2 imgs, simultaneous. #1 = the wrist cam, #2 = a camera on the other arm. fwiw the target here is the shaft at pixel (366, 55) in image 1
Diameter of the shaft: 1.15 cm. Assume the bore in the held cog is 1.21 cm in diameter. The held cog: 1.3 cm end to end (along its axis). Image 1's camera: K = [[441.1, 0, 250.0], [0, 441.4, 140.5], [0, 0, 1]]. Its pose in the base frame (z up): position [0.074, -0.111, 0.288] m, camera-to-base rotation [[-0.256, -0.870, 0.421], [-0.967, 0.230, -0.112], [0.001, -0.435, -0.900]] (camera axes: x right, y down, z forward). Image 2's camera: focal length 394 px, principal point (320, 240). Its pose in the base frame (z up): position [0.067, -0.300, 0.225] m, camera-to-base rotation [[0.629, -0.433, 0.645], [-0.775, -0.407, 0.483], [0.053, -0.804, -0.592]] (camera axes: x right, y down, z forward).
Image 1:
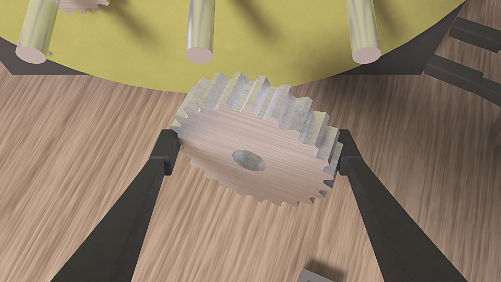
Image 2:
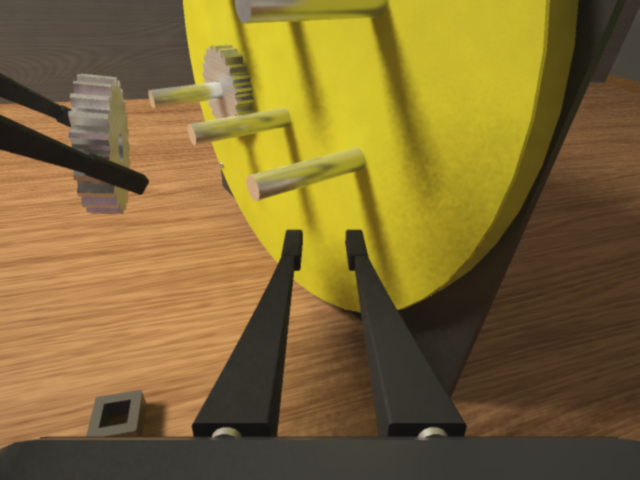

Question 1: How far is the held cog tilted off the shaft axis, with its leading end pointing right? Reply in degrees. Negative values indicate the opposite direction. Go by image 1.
19
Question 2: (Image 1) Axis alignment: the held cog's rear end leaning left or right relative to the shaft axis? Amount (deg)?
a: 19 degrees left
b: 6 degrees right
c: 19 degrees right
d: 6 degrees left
a
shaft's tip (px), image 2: (252, 188)
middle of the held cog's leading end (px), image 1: (261, 131)
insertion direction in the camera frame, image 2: [0.81, -0.31, 0.50]
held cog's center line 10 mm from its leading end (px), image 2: (95, 146)
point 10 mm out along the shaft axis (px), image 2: (231, 194)
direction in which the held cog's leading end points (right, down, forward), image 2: [0.95, -0.01, 0.32]
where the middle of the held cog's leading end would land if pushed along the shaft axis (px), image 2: (208, 131)
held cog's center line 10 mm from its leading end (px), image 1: (251, 154)
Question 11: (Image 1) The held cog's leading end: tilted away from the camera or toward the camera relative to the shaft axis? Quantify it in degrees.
away, 11 degrees
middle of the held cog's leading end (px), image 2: (120, 148)
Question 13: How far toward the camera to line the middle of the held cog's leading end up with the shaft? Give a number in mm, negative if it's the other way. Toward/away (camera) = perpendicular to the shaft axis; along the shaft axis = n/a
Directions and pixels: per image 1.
-18.1
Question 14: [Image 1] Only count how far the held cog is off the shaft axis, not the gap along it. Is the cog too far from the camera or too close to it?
Too close to the camera, by 18.1 mm.
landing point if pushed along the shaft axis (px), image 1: (260, 39)
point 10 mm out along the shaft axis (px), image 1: (369, 75)
